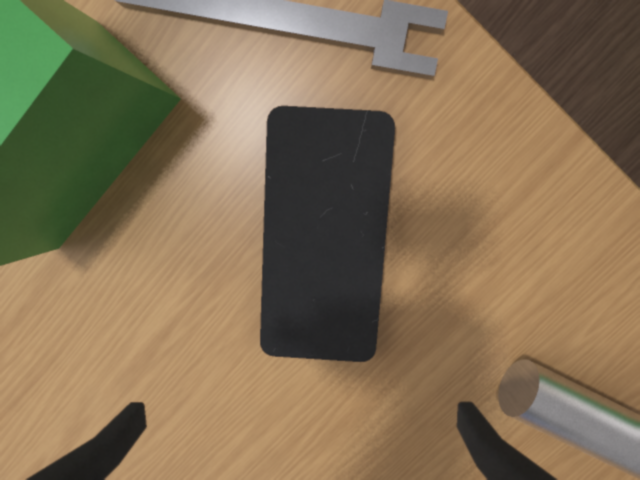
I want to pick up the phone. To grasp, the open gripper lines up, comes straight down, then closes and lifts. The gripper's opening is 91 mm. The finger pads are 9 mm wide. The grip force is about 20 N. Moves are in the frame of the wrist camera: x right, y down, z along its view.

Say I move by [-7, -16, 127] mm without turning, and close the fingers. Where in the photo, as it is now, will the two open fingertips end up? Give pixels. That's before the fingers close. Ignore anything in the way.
[224, 298] and [373, 297]

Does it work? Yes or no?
No

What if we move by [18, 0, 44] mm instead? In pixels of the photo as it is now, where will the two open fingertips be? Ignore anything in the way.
[236, 367] and [463, 367]

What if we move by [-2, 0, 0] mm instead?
[138, 415] and [449, 415]

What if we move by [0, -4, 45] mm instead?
[193, 358] and [419, 357]

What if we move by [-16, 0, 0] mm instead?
[92, 415] and [402, 415]

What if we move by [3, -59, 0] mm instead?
[157, 217] and [469, 212]

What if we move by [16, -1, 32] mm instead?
[225, 376] and [470, 376]

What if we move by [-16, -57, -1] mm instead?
[89, 222] and [401, 217]
